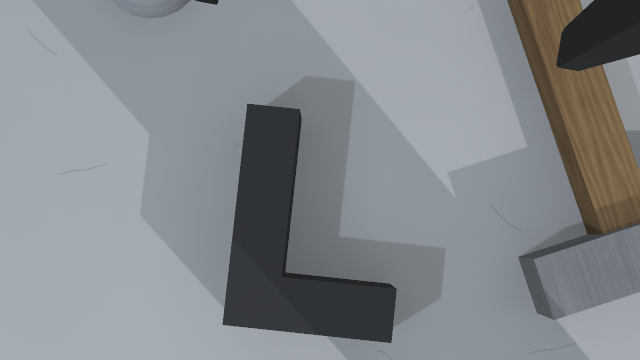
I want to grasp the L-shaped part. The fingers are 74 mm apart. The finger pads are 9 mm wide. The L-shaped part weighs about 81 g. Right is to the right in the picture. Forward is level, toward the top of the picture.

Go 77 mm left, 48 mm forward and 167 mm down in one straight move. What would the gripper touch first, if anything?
Nothing
